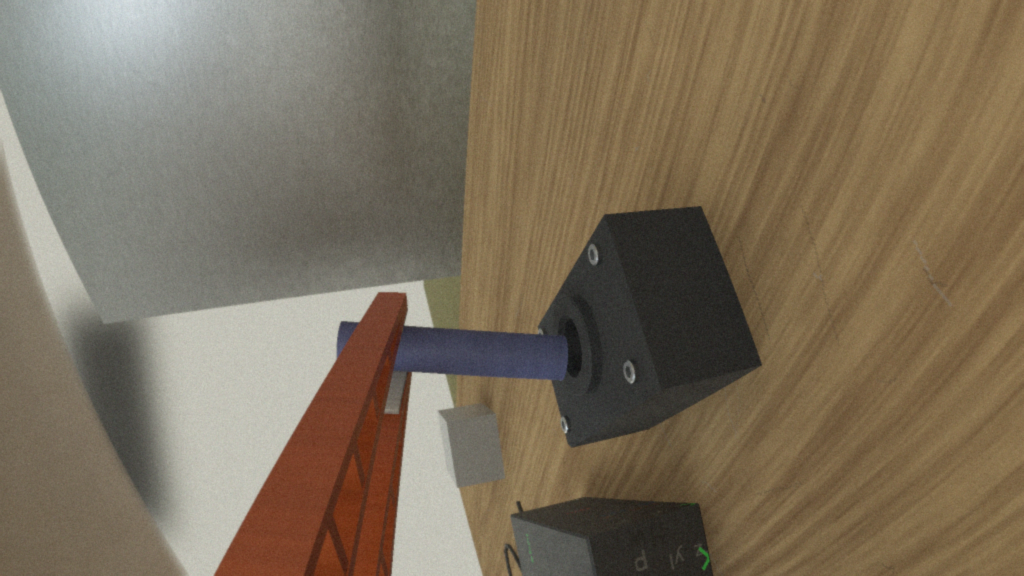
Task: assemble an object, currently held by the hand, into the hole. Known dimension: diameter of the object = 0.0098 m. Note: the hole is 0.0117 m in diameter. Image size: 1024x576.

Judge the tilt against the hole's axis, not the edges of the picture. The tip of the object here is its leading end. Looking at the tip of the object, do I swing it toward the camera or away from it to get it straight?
Away
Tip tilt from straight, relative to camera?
6° toward the camera.
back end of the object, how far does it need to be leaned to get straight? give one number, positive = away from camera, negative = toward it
-6°
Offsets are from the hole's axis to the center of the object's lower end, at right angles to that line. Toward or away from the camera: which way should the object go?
Toward the camera
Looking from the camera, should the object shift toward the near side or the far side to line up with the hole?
Near side
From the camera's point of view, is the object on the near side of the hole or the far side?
The far side.
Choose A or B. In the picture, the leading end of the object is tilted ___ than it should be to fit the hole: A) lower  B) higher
A
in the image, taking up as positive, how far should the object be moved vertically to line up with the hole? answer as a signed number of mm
+2.3 mm
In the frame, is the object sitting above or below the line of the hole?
Below
